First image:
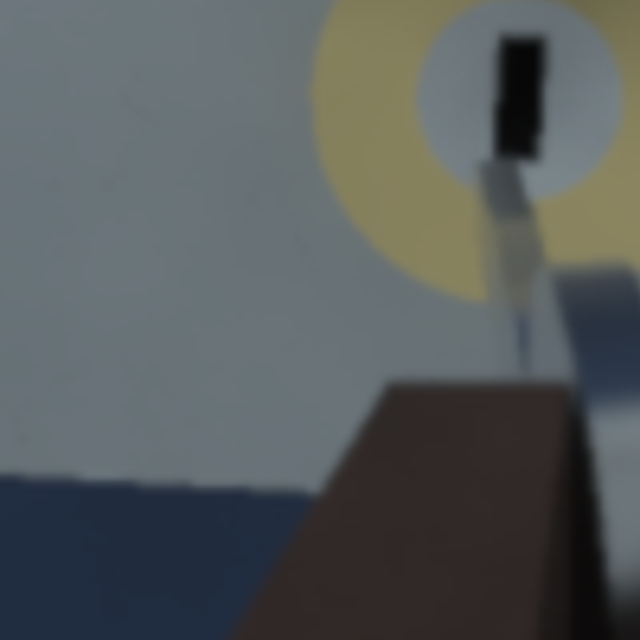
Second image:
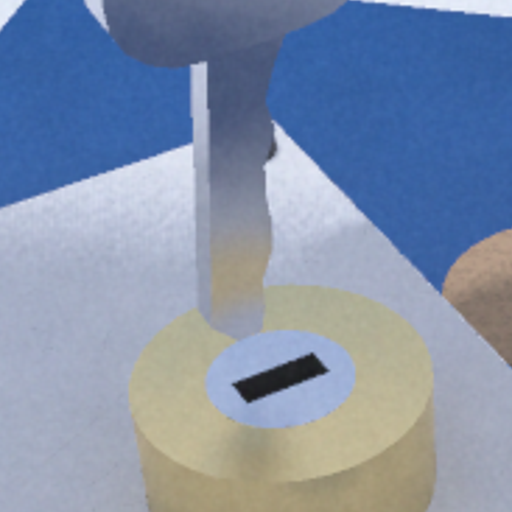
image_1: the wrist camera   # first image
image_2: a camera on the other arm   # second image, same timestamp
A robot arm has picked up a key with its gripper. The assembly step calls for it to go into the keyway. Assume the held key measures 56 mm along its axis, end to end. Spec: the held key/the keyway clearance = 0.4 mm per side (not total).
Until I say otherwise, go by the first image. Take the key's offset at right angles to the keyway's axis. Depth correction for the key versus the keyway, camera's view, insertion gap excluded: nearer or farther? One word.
nearer
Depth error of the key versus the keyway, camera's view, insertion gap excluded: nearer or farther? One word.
farther
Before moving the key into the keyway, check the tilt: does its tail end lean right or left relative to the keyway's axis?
Right
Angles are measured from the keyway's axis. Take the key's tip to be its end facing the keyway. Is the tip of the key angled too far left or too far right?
Too far left
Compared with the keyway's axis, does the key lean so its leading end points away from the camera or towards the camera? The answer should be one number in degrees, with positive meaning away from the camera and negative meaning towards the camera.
2
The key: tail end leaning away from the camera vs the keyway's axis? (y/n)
No
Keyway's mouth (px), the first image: (519, 97)
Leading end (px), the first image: (495, 176)
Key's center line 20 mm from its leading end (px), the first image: (534, 333)
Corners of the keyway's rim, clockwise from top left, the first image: (498, 33), (548, 35), (540, 162), (491, 159)
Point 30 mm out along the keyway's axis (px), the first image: (479, 324)
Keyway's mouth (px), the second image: (280, 378)
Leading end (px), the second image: (243, 326)
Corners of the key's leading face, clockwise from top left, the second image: (224, 322), (247, 312), (261, 331), (239, 340)
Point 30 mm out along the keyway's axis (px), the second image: (250, 88)
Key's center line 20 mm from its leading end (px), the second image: (243, 155)
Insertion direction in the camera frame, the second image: [0.05, 0.71, 0.70]
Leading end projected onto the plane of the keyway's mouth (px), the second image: (249, 382)
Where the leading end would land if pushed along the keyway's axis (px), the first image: (502, 136)
